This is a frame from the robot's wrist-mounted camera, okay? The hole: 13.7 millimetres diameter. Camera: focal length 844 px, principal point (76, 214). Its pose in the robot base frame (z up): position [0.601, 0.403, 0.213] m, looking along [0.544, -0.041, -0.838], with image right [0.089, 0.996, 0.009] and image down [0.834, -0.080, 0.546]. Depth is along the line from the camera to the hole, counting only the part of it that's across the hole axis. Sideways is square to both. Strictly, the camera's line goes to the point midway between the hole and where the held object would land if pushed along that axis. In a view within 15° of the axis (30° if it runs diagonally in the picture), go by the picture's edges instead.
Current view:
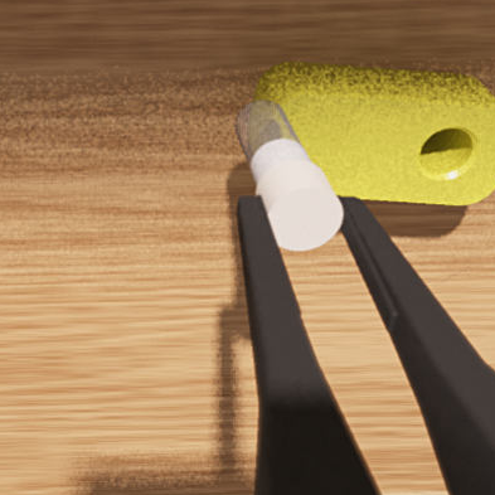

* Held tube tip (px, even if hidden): (259, 121)
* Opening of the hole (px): (447, 153)
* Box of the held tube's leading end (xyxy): [236, 100, 282, 142]
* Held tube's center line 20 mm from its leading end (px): (277, 160)
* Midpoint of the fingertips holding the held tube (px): (296, 202)
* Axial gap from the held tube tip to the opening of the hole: 5.2 mm
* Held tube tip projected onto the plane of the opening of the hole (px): (255, 112)

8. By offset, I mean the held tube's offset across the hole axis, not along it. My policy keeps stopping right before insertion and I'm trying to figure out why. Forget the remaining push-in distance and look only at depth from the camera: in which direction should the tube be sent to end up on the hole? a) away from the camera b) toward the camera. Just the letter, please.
a

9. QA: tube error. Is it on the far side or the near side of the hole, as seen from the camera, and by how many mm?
Near side, 40.2 mm

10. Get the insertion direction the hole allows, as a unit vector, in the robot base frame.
[0.00, 0.00, -1.00]

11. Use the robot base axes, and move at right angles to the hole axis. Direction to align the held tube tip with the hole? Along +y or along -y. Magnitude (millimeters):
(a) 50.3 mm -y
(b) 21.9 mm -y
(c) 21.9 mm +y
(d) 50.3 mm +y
d

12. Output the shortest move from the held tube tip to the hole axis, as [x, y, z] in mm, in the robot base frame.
[16.8, 50.3, 0.0]

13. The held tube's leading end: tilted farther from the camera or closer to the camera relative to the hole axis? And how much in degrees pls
0 degrees

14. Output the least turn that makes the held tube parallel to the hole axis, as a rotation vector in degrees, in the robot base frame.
[1, 1, 0]
